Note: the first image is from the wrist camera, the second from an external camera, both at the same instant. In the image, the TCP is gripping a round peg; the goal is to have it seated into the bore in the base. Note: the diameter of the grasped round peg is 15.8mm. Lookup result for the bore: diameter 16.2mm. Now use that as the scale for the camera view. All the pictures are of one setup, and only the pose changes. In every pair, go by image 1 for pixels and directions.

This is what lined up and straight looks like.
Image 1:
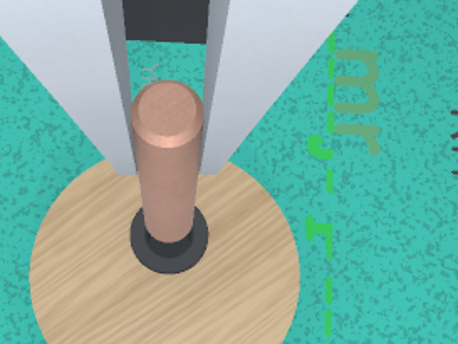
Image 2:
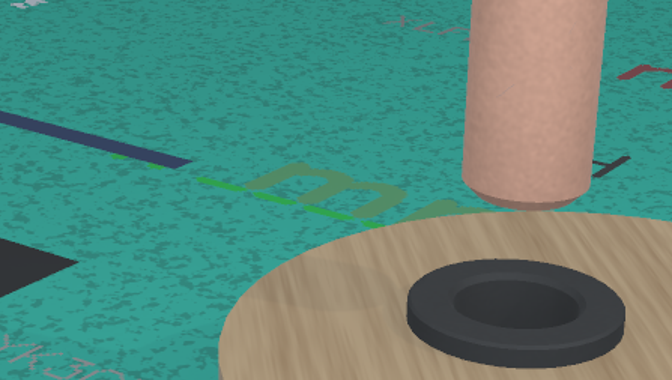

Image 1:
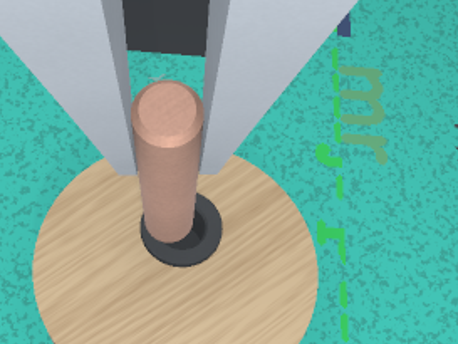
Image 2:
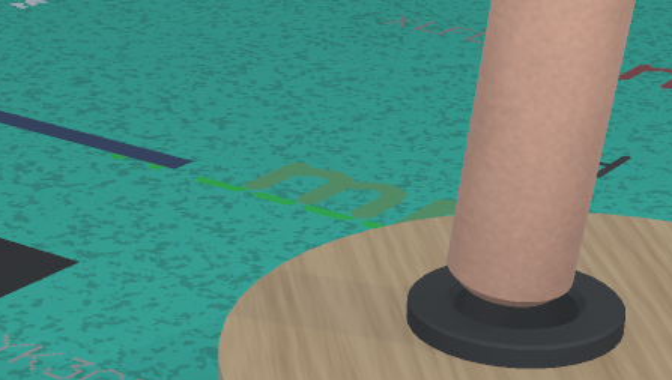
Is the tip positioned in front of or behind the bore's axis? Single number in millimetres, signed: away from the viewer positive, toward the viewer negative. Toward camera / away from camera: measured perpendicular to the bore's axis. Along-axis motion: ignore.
-1
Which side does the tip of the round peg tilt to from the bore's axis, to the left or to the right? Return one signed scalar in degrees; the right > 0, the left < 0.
2
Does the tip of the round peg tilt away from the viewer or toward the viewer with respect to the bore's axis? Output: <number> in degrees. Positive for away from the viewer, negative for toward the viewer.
8
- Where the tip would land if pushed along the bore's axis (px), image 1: (168, 226)
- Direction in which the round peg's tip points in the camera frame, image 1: [-0.01, 0.19, 0.98]
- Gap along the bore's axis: 4 mm

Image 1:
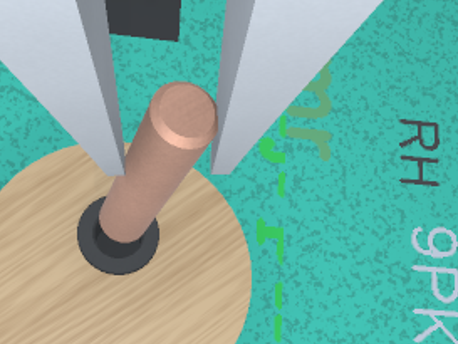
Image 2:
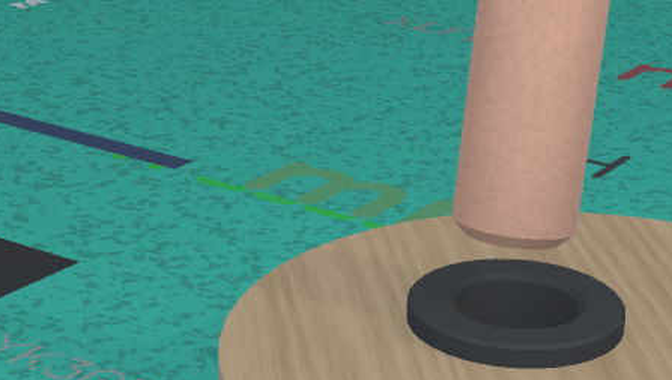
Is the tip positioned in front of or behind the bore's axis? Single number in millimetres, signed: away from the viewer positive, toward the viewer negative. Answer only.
2
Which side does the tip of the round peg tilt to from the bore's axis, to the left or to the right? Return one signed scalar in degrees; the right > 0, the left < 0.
-9
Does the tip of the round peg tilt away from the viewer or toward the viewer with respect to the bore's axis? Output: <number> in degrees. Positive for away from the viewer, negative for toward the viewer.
-1
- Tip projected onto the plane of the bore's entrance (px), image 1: (122, 227)
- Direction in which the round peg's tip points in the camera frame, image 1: [-0.27, 0.19, 0.94]
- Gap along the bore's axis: 8 mm
